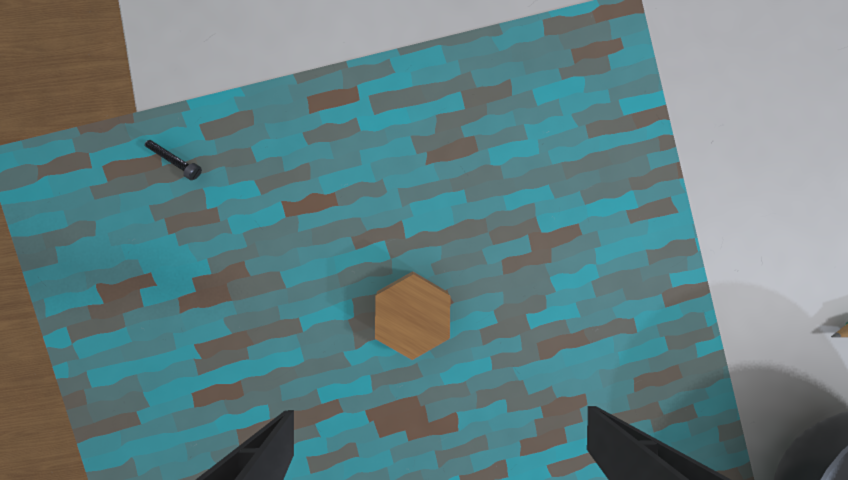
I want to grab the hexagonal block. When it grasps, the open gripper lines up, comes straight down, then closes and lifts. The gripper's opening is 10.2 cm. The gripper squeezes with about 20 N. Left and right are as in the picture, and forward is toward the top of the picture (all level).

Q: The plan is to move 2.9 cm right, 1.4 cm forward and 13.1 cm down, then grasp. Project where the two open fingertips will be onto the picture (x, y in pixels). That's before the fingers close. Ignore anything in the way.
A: (392, 309) and (536, 309)

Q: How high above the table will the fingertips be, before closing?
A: 0.9 cm

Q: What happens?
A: A finger hits the hexagonal block on the way in.

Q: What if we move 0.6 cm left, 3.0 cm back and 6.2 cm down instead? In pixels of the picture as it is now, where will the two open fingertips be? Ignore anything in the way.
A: (318, 424) and (516, 421)

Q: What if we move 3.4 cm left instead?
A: (190, 435) and (492, 430)

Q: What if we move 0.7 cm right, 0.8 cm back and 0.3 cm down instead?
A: (318, 449) and (602, 443)

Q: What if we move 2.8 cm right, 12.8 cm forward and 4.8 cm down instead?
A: (382, 100) and (598, 107)

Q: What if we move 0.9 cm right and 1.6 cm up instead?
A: (307, 462) and (640, 455)
